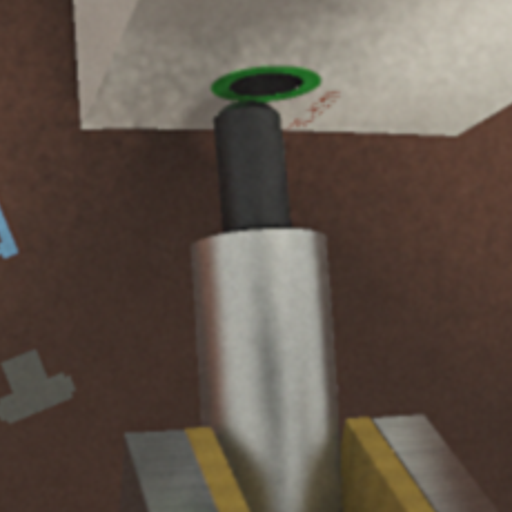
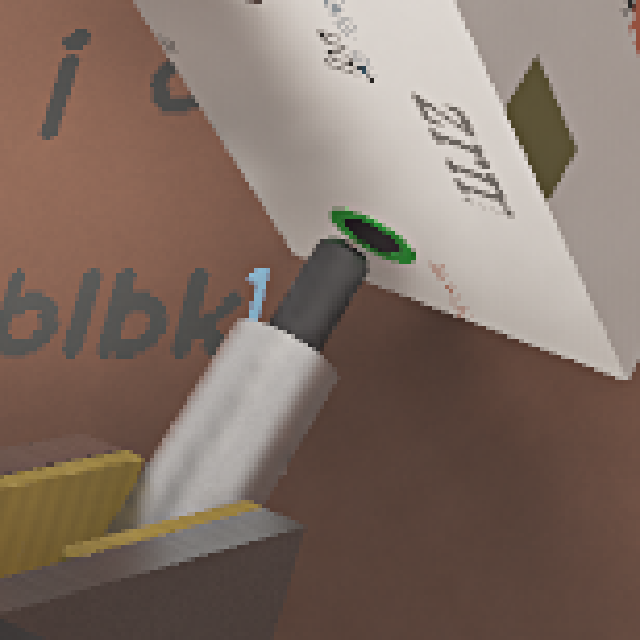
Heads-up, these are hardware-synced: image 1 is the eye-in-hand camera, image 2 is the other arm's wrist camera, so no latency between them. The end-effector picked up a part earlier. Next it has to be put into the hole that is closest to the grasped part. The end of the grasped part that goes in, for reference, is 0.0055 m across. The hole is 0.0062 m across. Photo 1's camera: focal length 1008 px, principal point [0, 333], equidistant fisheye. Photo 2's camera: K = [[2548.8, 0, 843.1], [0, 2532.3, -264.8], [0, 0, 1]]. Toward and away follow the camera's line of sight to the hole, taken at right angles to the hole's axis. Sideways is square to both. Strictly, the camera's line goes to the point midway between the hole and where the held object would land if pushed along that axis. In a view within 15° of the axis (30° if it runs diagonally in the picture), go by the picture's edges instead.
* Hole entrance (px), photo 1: [266, 84]
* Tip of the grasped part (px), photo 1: [245, 108]
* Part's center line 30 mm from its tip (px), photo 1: [272, 487]
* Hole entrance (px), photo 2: [372, 236]
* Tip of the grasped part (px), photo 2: [347, 249]
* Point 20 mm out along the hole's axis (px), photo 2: [258, 424]
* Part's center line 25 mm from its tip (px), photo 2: [203, 489]
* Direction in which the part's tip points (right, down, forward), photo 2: [0.40, -0.74, 0.54]
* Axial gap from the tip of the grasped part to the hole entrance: 2 mm
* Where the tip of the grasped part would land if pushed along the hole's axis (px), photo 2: [358, 232]
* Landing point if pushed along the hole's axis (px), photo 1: [243, 85]

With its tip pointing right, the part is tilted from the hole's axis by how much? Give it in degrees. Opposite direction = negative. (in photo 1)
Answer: -1

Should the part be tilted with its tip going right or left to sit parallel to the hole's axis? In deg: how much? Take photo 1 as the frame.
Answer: Right, 1 deg
